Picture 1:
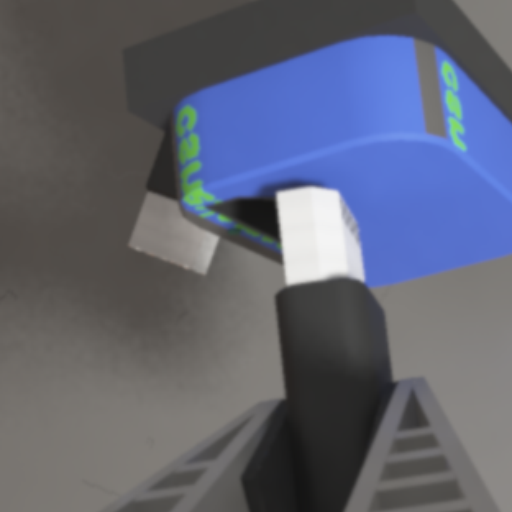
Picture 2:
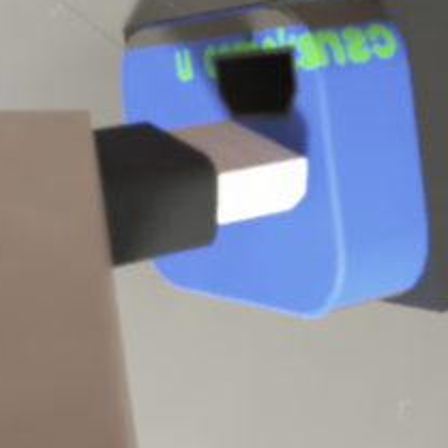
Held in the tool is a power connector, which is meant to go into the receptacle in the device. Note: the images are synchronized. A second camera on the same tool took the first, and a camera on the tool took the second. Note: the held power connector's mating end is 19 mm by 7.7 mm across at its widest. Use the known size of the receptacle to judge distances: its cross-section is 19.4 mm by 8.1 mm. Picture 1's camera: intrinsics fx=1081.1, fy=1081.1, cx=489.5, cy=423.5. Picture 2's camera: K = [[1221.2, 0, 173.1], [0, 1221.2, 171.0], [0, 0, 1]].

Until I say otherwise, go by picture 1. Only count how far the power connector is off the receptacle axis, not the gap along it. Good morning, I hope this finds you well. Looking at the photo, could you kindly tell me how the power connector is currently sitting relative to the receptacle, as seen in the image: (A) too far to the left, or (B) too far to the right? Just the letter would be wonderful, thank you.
B
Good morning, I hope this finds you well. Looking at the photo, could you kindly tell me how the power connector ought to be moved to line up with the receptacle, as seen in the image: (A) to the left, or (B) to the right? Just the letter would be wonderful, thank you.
A
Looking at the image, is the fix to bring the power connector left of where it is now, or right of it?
The fix is to bring it left.
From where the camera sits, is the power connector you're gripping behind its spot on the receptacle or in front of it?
In front
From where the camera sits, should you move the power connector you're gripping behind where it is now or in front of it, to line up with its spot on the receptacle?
Behind
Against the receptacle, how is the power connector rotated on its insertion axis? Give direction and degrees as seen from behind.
Clockwise 17°
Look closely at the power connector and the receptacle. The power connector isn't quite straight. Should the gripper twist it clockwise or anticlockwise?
anticlockwise
